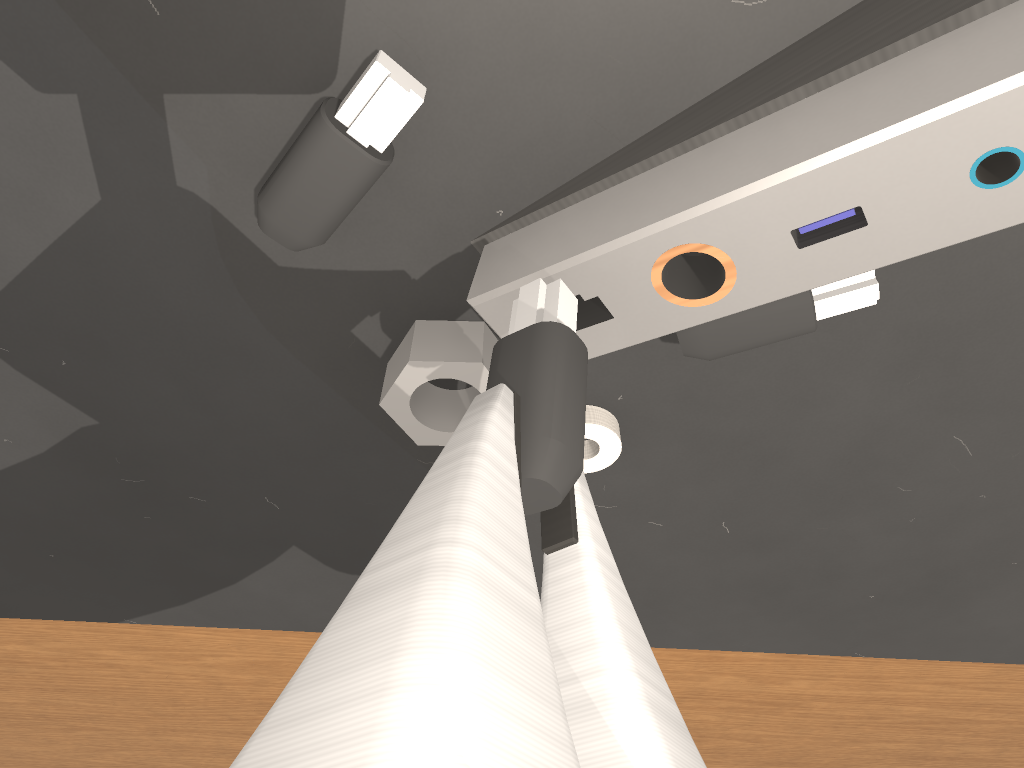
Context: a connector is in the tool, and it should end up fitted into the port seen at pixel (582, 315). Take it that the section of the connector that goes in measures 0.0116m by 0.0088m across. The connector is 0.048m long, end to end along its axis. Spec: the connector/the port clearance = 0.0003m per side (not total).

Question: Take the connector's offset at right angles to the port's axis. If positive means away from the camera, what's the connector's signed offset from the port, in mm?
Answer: -10.1 mm

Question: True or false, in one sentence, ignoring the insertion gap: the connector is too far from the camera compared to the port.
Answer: False, it is not too far from the camera.

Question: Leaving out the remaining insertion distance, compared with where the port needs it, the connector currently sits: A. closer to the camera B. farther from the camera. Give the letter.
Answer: A

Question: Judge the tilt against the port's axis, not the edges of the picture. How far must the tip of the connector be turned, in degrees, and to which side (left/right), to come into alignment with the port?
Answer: 5 degrees, right

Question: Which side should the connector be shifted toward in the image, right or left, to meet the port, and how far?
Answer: Right, 8.4 mm

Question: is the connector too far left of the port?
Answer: yes

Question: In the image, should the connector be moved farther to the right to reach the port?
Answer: Yes

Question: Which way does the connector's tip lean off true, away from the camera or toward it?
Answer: Away

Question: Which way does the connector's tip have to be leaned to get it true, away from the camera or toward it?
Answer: Toward

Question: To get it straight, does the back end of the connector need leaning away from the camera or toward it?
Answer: Away from the camera
